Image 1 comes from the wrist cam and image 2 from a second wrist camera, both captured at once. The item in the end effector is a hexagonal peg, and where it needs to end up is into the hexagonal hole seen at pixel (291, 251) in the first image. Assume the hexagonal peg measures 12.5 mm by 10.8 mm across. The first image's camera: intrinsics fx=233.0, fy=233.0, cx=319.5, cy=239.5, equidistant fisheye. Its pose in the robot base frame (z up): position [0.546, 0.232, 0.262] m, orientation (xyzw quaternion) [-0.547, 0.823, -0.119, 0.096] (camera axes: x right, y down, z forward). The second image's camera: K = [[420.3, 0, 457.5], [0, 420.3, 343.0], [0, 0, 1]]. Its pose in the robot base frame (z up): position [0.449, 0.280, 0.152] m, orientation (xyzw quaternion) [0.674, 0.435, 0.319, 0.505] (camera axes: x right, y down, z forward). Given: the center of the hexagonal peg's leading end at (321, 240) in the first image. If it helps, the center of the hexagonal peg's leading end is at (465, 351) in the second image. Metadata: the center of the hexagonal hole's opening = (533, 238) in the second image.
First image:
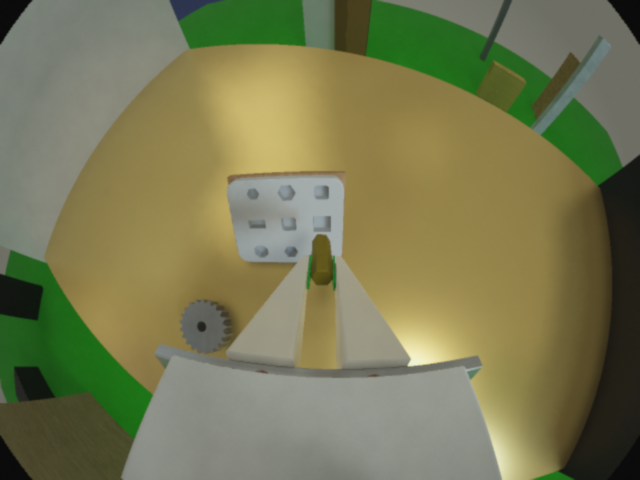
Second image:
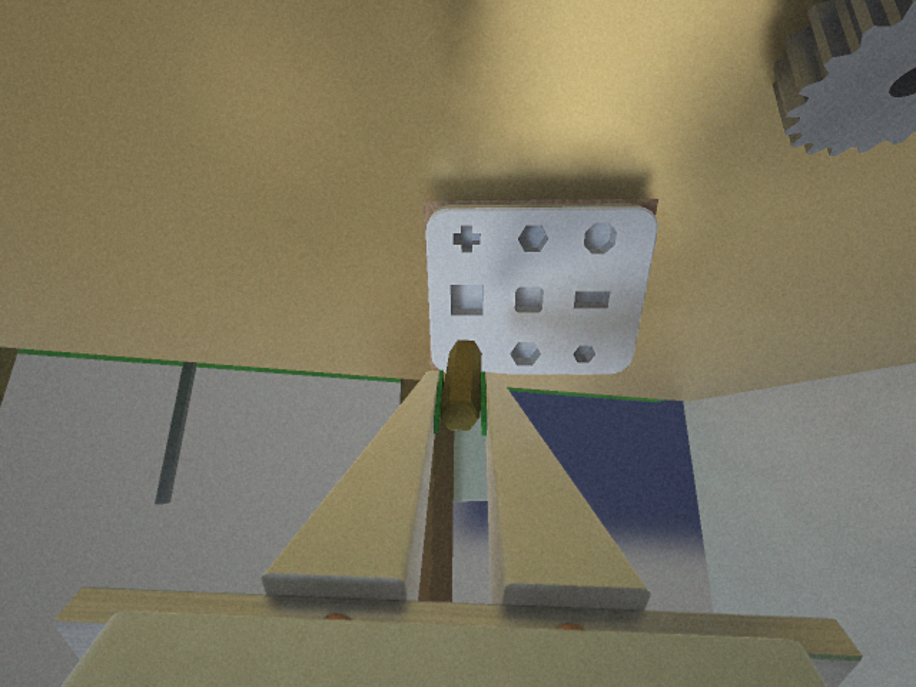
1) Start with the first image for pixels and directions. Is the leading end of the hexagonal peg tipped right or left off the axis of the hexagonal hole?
left
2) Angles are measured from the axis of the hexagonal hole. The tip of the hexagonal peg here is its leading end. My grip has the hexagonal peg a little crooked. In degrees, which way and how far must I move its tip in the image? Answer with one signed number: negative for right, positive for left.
-2°
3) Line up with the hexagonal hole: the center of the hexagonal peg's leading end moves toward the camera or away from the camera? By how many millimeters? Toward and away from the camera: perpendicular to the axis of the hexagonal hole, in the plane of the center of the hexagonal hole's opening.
away, 39.1 mm
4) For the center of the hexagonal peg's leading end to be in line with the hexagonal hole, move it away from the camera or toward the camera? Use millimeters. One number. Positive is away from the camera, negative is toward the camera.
39.1
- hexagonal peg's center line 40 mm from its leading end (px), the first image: (322, 276)
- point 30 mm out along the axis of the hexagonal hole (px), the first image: (286, 271)
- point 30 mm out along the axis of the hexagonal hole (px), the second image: (544, 256)
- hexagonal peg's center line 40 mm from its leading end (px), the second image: (459, 414)
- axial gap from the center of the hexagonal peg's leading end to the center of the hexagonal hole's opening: 39.5 mm
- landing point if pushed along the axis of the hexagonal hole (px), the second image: (466, 313)
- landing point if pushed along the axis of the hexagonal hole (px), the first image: (322, 217)
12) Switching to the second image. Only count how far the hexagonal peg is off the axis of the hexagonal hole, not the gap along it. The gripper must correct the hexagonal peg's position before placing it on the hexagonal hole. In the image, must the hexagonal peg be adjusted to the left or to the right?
To the right
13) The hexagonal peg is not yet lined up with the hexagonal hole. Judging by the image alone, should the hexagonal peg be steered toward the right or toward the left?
Toward the right
